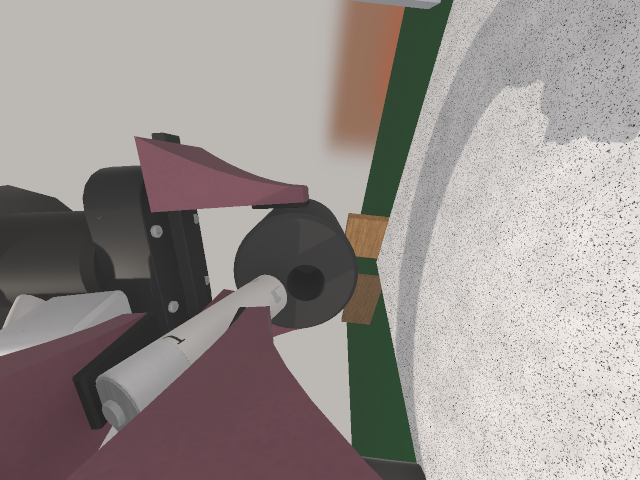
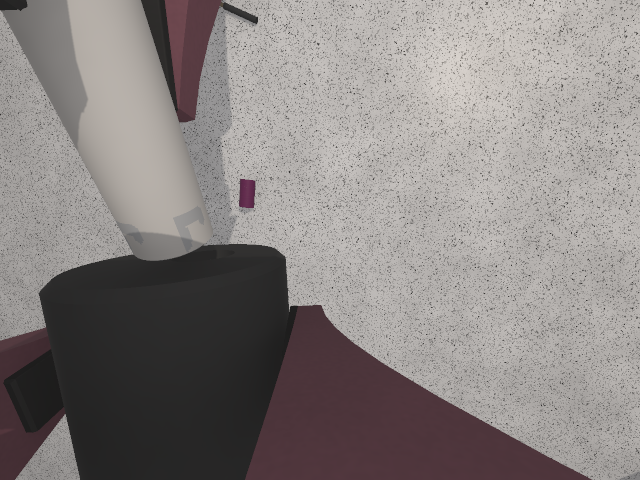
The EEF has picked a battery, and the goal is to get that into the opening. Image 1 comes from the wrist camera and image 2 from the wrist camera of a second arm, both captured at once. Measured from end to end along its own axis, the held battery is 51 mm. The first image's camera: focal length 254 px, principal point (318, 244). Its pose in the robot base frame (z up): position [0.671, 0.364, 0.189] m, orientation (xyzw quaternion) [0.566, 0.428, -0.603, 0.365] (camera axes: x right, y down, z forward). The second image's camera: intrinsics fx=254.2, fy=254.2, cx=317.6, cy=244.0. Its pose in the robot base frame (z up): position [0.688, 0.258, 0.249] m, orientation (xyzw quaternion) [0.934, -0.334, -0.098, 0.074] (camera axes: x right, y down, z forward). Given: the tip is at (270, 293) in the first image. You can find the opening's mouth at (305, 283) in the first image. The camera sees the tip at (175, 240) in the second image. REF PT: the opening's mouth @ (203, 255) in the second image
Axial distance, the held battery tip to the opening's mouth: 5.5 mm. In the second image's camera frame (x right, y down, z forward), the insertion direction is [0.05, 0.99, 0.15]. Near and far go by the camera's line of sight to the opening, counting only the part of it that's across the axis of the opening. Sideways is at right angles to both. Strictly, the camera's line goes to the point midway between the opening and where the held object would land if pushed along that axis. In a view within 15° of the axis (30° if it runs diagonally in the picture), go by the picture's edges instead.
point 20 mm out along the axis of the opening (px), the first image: (304, 310)
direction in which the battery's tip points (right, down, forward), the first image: [0.39, -0.26, 0.89]
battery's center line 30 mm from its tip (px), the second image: (95, 47)
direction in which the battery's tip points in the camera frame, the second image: [0.05, 0.84, 0.55]
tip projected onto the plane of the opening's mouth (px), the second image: (179, 267)
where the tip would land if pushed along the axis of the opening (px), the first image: (272, 286)
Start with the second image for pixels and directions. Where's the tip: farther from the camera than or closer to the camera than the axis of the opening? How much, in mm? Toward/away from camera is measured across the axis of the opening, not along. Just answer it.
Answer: closer, 11.7 mm
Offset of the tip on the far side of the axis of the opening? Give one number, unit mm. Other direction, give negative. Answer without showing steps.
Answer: -11.7
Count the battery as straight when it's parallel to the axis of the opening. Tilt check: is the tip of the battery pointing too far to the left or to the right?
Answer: right
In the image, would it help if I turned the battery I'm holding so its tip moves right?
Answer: No
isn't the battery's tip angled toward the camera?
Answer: no
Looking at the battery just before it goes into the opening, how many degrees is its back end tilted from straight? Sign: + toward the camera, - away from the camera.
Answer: +21.7°
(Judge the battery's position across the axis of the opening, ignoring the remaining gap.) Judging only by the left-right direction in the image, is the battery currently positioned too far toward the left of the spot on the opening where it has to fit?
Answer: Yes
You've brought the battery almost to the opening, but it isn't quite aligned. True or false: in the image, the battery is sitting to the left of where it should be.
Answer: True
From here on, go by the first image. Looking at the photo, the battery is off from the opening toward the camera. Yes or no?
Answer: No
